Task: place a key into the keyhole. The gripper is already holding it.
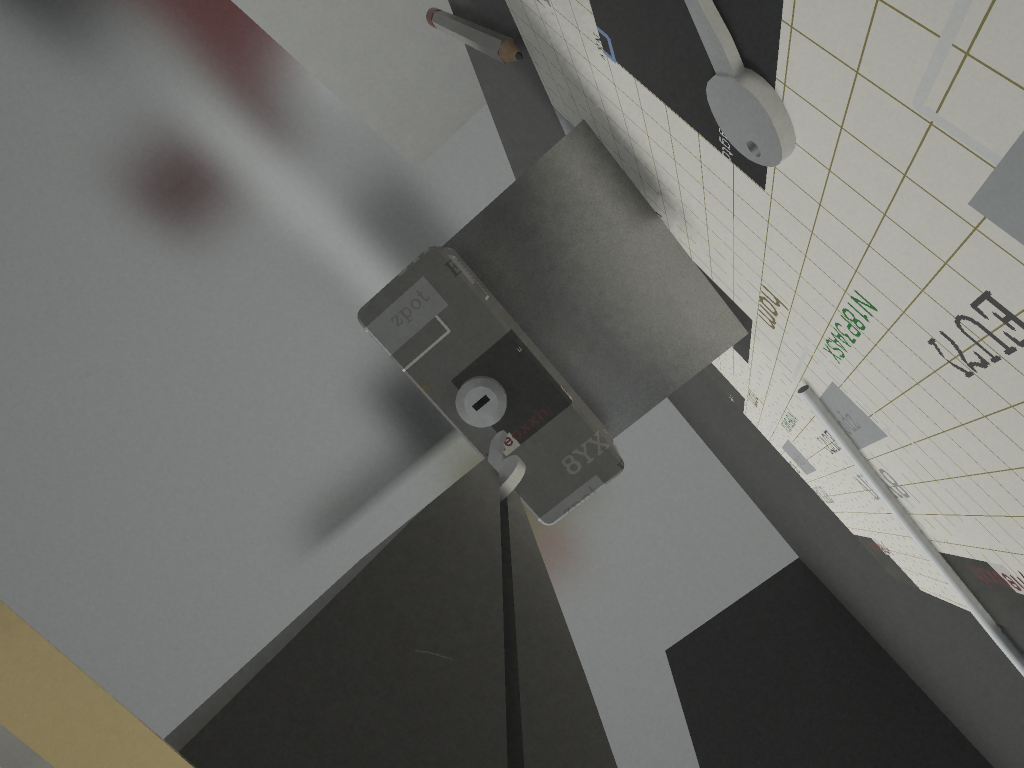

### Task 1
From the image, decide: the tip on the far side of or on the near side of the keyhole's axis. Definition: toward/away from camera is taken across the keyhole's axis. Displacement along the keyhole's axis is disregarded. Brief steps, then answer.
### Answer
Tip at (499, 435), keyhole at (481, 403)
Gap along the axis ≈ 7.5 mm
Pushed straight in, it lands at (500, 428)
Its miss has a component of 21.5 px to the far side
Scale that way ≈ 2.68 px/mm
Offset = 21.5 / 2.68 = 8.0 mm
=> far side
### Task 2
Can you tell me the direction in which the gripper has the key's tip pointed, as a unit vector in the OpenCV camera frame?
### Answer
[0.01, -0.22, 0.98]
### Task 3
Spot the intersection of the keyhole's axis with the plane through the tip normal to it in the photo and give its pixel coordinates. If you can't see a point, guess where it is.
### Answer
(479, 408)
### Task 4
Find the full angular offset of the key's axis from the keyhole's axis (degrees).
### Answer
0 degrees
